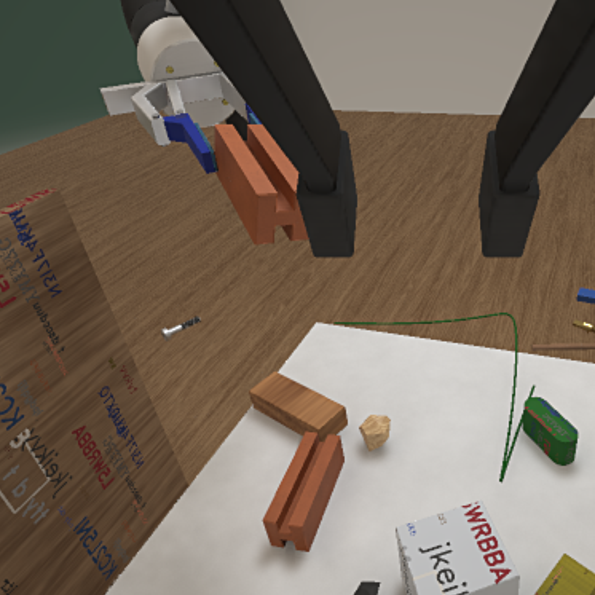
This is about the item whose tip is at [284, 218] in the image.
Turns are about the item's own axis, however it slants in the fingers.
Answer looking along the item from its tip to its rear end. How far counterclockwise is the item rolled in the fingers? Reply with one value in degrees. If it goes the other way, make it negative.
-11
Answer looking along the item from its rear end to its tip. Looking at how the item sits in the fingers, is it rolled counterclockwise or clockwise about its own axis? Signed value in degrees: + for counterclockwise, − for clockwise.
11
